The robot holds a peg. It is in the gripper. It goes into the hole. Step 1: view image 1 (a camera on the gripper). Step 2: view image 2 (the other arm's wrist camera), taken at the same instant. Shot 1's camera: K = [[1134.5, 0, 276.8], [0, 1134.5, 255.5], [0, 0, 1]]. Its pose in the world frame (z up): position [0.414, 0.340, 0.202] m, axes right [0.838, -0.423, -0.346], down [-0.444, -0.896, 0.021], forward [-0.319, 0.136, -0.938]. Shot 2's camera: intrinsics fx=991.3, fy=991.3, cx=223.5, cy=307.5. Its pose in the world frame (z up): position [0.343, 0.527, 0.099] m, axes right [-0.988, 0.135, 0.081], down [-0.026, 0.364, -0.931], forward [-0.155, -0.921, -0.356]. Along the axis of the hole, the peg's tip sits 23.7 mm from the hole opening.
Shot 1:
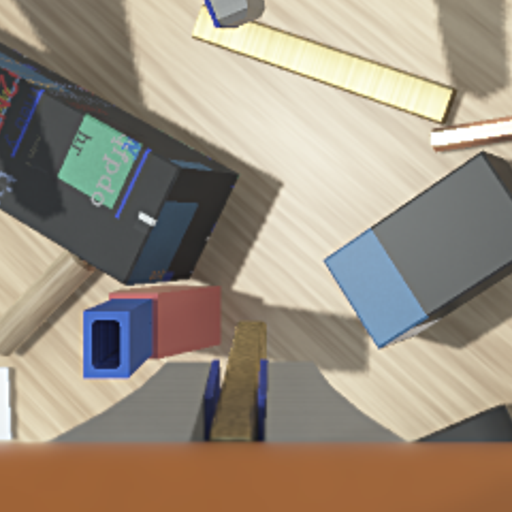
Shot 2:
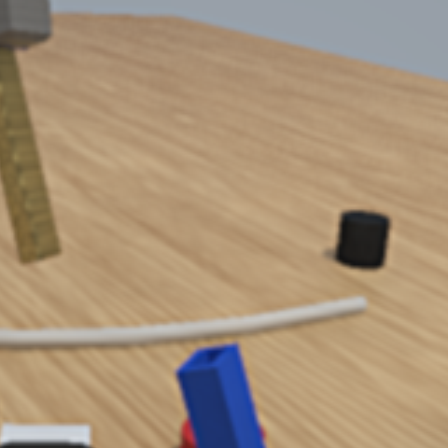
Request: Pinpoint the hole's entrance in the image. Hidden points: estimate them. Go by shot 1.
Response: [105, 344]
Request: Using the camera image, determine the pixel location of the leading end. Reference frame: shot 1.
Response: [251, 347]
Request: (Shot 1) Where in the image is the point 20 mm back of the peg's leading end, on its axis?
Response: [246, 377]
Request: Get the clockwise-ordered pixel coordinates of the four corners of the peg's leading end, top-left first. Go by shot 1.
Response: [236, 320], [266, 320], [266, 373], [236, 373]
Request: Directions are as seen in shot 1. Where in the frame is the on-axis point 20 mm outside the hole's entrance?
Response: [86, 357]
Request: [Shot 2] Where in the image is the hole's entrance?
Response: [207, 357]
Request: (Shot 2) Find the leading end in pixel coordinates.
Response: [41, 259]
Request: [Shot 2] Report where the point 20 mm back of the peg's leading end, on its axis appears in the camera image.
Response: [16, 150]
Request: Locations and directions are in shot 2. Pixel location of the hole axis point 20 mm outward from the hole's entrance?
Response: [178, 251]
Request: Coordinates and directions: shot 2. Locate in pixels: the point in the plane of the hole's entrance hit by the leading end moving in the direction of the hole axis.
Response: [78, 378]
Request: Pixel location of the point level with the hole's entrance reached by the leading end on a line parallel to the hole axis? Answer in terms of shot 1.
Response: [254, 333]
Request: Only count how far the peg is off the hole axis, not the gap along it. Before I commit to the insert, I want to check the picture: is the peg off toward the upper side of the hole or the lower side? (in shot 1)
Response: It's off toward the upper side in the picture.
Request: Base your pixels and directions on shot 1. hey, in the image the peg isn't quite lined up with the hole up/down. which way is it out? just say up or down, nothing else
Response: up
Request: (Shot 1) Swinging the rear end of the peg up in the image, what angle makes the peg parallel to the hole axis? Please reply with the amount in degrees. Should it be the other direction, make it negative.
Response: 6.1
